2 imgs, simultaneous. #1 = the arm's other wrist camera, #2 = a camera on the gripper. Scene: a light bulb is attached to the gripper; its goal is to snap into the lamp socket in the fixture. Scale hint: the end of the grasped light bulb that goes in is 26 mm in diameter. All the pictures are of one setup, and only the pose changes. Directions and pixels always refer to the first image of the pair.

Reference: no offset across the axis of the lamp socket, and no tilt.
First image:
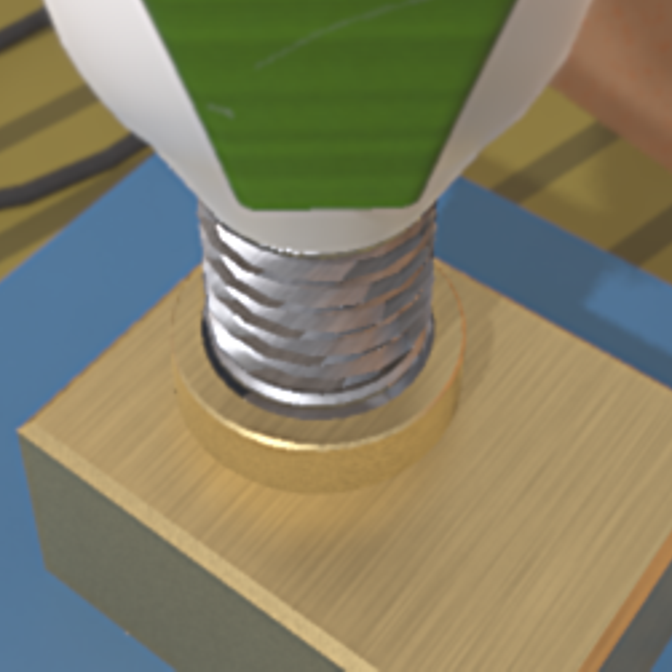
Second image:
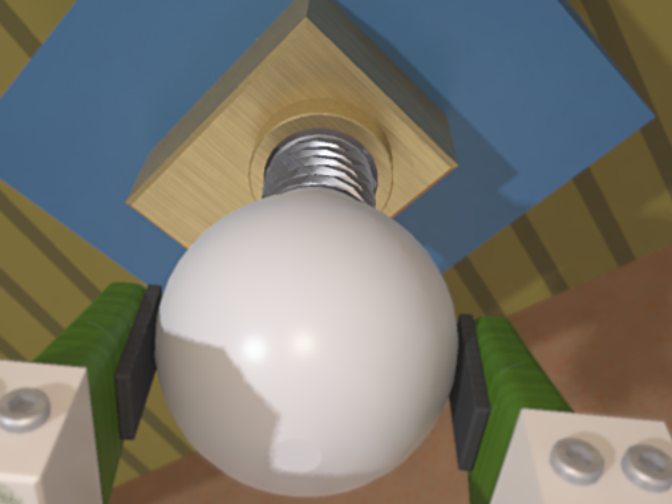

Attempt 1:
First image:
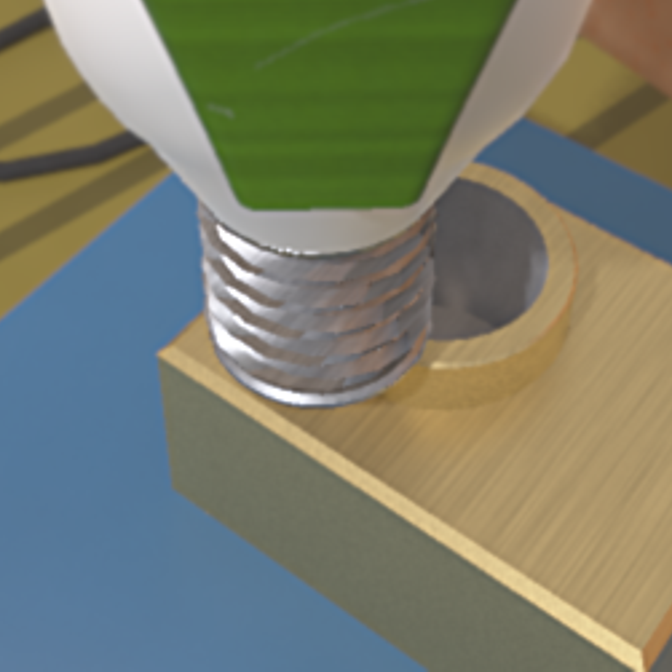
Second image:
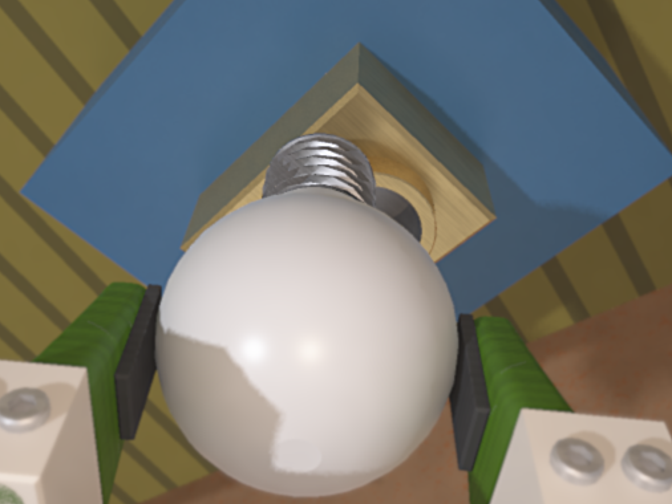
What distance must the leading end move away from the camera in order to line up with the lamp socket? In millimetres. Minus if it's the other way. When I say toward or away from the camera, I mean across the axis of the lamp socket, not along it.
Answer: 14.2
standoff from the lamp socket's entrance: 3.4 mm

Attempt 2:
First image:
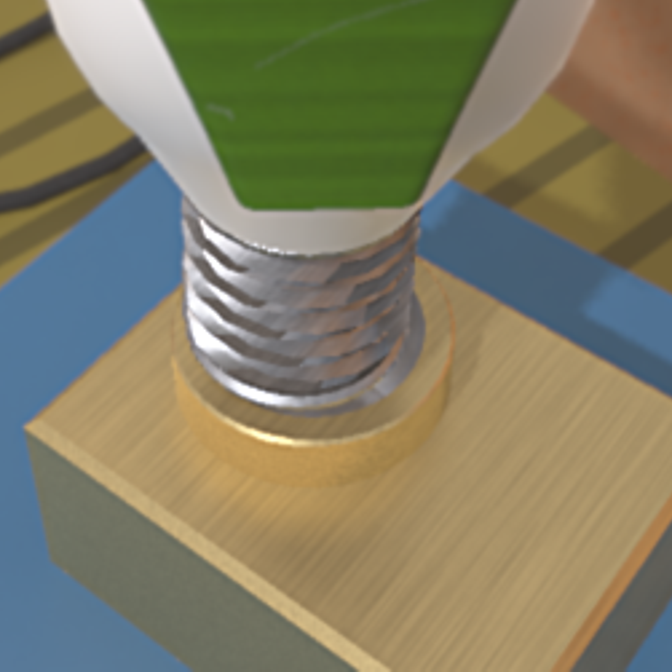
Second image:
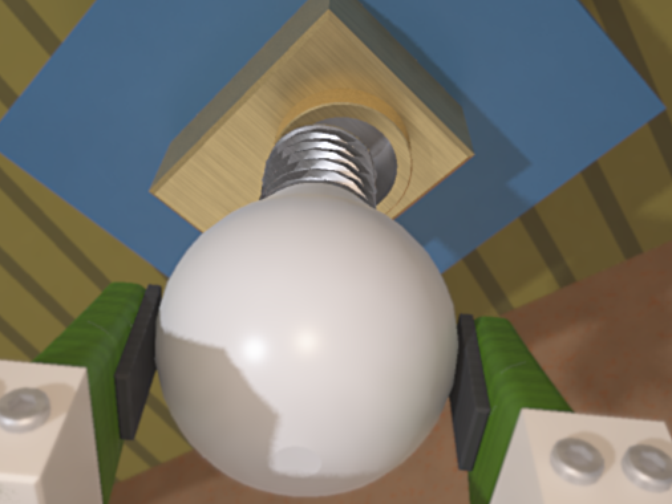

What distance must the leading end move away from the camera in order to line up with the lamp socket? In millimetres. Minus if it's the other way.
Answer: 5.0
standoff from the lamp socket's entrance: 6.0 mm
